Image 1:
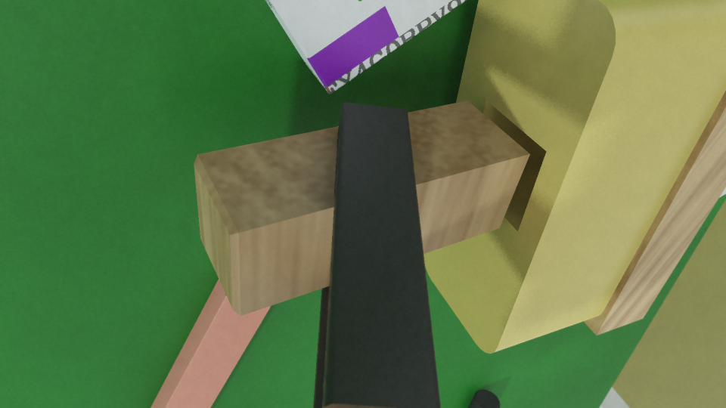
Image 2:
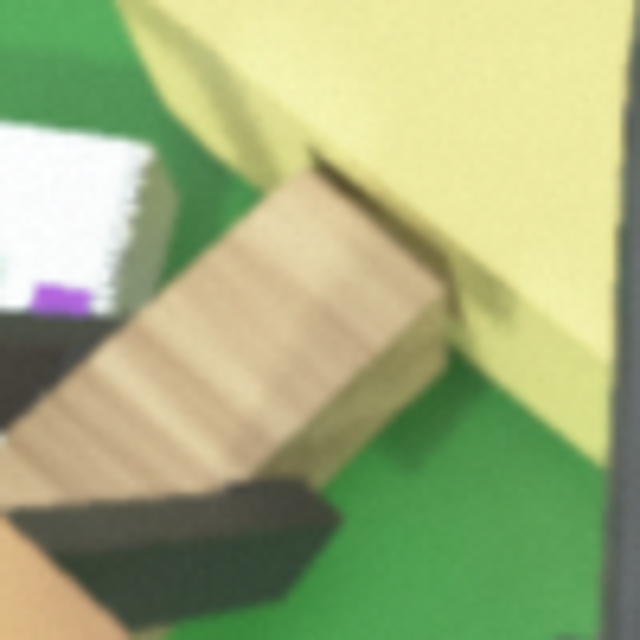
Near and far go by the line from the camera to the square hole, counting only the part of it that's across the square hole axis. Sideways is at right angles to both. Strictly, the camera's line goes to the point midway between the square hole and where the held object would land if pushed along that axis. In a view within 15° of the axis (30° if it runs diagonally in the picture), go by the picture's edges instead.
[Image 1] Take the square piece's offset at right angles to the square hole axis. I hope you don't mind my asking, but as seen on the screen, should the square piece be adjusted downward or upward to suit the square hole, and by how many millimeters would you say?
Downward, 1.2 mm

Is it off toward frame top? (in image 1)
Yes

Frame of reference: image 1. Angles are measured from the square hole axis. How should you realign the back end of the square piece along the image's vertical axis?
Tilt it up

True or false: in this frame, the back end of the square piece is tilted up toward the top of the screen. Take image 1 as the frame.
False

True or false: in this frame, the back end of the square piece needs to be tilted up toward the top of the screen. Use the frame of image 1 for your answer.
True

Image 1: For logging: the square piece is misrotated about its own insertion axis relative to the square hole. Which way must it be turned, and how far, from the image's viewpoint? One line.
counterclockwise 3.5 degrees

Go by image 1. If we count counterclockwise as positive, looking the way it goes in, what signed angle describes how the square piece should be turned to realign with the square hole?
3.5°

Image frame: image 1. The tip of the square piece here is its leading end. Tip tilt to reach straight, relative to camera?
4.7° toward the camera.

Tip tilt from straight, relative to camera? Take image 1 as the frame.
4.7° away from the camera.

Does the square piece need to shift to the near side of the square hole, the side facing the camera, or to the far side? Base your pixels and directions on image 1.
near

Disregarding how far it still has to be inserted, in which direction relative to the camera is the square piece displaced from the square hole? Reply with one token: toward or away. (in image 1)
away
